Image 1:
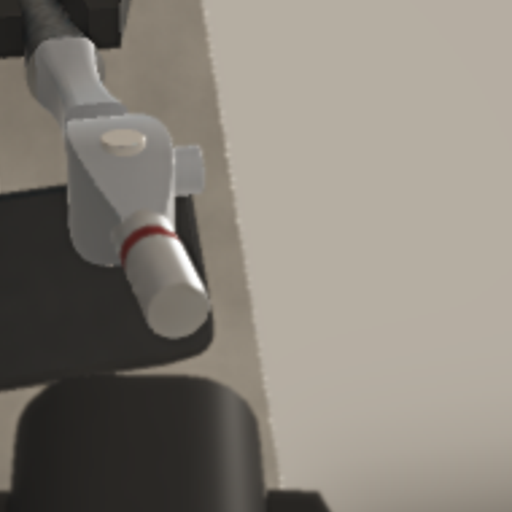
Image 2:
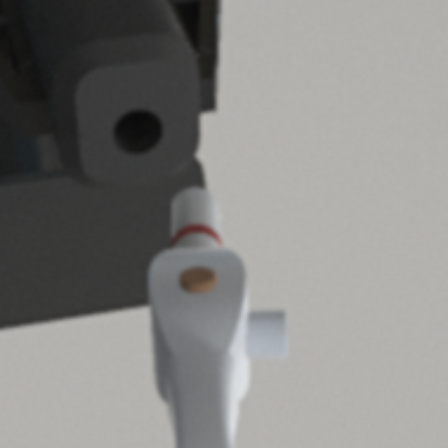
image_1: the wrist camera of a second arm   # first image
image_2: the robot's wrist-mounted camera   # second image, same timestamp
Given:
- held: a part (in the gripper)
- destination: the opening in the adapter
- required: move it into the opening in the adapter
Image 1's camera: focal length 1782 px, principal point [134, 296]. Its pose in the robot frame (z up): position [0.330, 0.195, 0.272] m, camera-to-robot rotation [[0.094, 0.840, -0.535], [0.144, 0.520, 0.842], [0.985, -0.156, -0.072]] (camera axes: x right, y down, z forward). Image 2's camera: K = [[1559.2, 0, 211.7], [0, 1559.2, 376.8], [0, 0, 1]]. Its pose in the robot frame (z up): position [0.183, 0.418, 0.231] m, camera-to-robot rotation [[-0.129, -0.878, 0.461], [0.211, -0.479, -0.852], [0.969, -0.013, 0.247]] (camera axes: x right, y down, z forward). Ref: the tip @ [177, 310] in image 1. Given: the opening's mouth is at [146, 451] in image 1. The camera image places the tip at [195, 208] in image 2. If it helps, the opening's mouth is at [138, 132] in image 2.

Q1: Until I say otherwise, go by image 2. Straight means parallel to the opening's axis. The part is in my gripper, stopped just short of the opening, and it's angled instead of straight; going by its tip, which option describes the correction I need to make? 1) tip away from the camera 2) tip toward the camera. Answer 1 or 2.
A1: 2
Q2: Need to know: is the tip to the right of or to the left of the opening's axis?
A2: Right
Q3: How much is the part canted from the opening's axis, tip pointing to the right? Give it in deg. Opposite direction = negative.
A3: +9
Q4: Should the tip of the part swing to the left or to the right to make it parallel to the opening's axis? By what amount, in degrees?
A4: Left, 9°
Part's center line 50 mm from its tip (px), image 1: [60, 62]
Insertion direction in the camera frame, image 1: [0.00, 0.56, -0.83]
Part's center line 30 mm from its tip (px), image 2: [201, 384]
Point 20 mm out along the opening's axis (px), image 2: [180, 237]
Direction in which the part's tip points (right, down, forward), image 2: [-0.03, -0.54, 0.84]
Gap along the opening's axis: 15.9 mm
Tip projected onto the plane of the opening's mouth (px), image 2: [160, 127]
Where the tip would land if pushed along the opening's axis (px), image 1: [183, 453]
